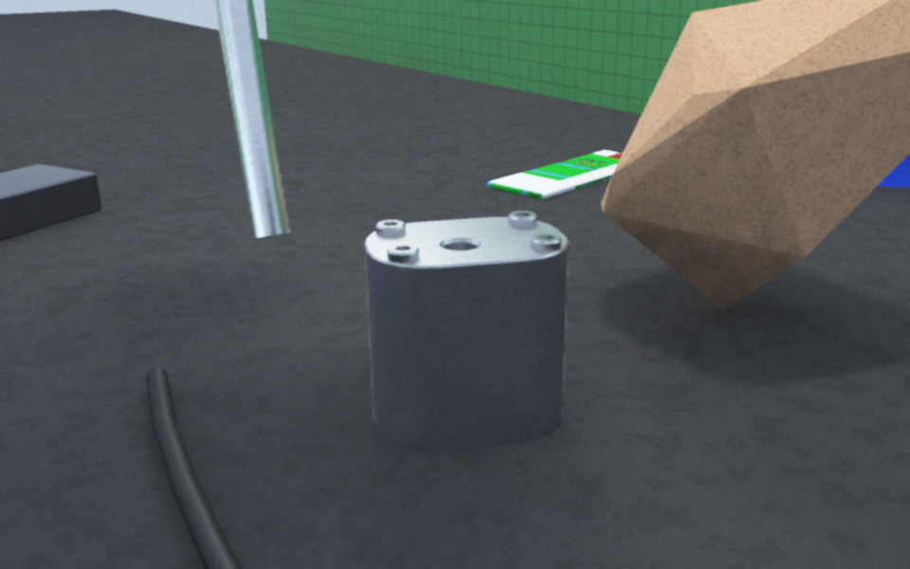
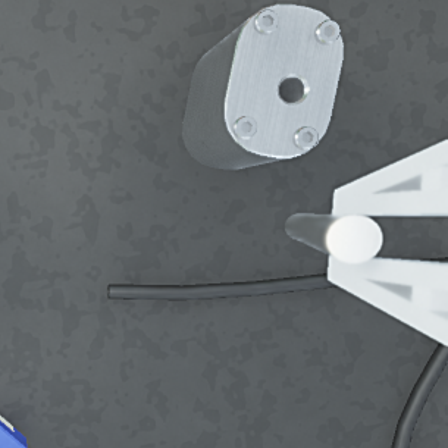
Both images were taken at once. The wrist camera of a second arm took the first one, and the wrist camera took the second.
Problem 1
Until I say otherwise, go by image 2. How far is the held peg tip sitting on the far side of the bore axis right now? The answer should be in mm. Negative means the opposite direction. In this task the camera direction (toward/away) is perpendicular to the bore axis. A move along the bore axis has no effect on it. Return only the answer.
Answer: -7.1

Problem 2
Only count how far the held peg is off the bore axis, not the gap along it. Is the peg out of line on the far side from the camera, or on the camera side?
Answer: On the camera side, 7.1 mm.

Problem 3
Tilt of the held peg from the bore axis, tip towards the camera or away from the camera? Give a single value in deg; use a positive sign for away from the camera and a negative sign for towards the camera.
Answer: 20

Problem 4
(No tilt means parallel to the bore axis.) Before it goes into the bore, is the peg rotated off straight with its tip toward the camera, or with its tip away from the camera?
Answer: It's rotated with its tip away from the camera.

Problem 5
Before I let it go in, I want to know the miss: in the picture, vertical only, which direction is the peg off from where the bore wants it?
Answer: Down

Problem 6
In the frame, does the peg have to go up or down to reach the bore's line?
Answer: It has to go up in the frame.
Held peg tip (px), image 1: [271, 236]
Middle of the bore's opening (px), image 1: [460, 244]
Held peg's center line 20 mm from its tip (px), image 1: [251, 112]
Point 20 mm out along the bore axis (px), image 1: [459, 130]
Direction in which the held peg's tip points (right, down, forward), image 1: [0.15, 0.99, 0.04]
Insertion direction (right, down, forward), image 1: [0.01, 0.94, 0.35]
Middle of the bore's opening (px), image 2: [293, 89]
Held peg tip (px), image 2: [298, 226]
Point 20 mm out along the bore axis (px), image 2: [337, 69]
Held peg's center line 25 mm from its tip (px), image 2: [310, 229]
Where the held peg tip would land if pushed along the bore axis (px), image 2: [287, 226]
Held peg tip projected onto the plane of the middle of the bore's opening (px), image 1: [274, 268]

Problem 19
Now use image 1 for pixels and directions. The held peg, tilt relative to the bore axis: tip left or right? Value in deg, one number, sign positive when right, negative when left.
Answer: 6
